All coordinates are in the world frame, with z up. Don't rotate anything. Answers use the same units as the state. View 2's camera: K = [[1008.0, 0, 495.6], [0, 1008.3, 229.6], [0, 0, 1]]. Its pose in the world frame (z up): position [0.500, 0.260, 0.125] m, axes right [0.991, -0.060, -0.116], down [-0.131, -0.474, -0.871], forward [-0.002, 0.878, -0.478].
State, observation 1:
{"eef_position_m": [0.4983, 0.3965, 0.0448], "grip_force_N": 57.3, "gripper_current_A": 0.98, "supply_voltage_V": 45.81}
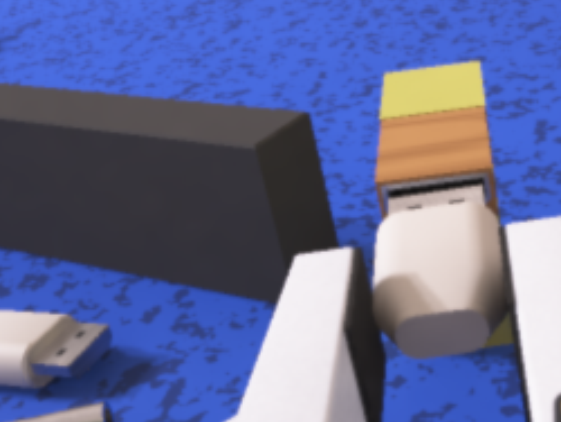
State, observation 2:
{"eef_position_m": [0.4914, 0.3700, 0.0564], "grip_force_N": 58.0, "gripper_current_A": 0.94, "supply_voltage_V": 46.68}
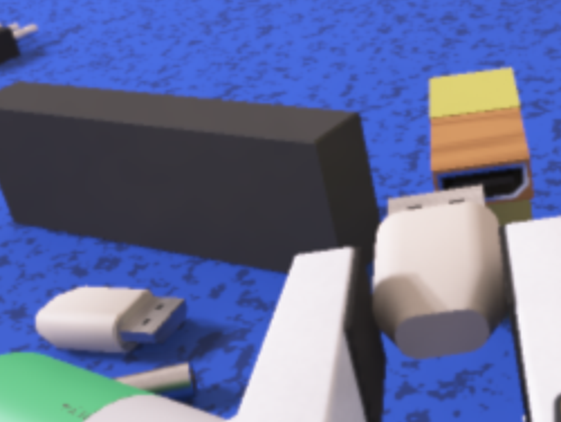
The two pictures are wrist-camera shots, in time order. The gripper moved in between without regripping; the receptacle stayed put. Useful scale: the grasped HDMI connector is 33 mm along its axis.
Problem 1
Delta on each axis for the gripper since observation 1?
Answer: [-0.0069, -0.0265, 0.0116]
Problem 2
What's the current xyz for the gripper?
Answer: [0.4914, 0.3700, 0.0564]
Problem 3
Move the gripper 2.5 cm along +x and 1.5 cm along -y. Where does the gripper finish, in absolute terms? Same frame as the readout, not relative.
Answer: [0.5164, 0.3550, 0.0564]
